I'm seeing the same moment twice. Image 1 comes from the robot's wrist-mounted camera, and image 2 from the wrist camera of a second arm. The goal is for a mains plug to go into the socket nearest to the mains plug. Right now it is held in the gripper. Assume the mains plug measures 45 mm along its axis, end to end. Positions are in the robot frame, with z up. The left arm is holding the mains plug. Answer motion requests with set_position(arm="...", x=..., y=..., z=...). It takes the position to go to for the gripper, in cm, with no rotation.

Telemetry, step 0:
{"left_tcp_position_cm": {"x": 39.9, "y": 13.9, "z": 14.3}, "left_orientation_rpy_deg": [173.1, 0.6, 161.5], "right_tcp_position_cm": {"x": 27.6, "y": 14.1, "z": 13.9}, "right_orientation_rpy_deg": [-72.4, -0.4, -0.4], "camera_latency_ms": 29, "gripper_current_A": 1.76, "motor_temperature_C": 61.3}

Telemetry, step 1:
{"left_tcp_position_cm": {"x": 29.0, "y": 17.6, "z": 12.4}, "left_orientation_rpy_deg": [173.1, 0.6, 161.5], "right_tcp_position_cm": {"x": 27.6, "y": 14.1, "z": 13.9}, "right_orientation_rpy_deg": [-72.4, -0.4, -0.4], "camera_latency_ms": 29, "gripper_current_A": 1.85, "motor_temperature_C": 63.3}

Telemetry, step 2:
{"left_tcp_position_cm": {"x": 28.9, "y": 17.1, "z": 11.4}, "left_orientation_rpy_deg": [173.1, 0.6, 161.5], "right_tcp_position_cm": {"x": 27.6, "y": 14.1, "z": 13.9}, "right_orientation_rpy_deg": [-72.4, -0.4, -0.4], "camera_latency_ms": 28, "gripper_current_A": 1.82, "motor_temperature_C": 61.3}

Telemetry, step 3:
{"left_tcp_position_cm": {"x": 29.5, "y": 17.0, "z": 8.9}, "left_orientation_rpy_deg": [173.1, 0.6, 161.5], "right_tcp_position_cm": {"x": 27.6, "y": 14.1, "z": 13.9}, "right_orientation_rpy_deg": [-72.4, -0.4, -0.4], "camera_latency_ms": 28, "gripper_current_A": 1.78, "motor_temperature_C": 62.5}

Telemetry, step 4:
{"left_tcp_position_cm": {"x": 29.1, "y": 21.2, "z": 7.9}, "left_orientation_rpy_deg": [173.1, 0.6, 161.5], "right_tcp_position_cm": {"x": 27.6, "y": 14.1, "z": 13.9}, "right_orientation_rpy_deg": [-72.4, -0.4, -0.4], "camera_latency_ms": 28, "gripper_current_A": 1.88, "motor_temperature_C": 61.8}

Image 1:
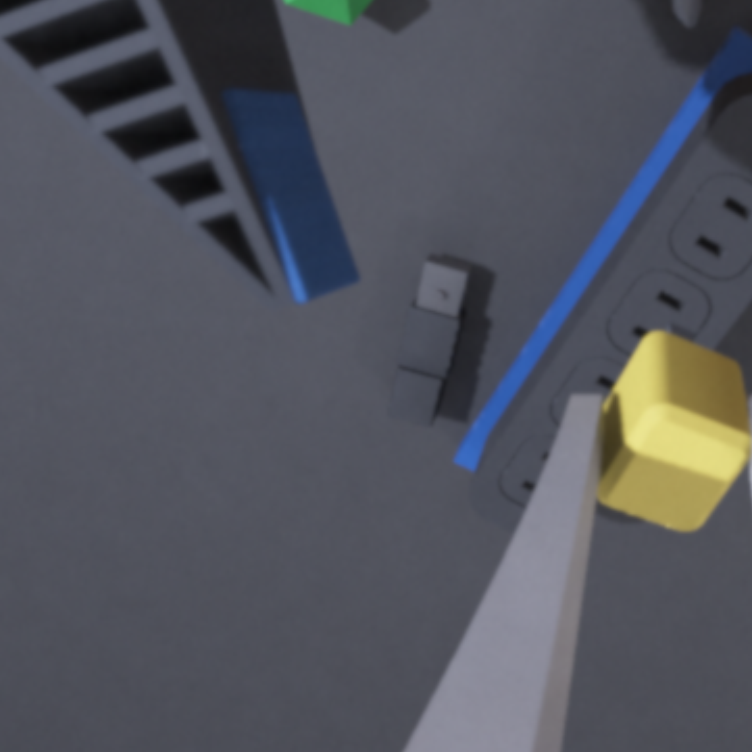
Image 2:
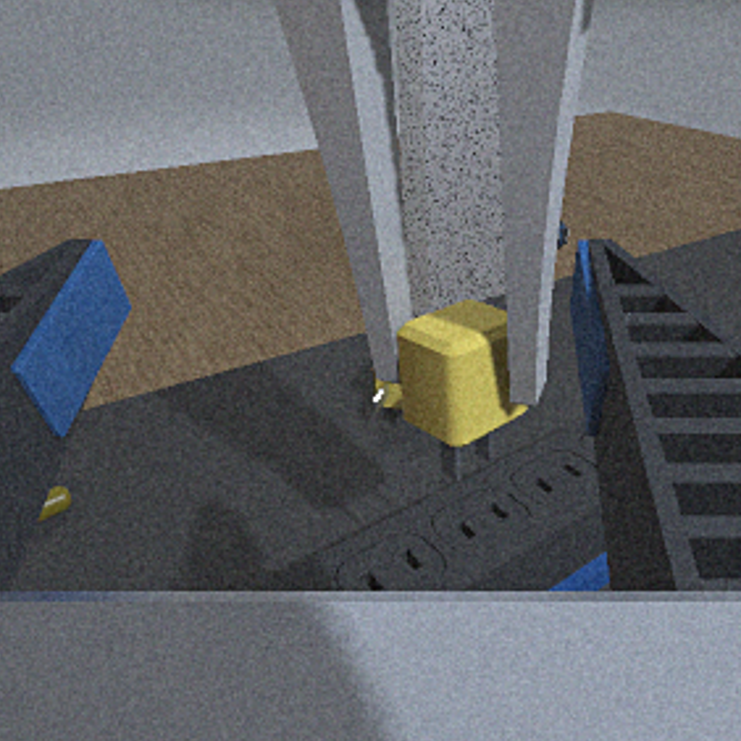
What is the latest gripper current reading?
1.88 A

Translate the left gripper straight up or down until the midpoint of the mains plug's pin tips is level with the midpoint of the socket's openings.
set_position(arm="left", x=29.1, y=21.2, z=5.7)

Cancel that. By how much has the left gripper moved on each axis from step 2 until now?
{"x": 0.2, "y": 4.1, "z": -3.5}

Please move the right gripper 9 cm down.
set_position(arm="right", x=27.6, y=14.1, z=4.9)
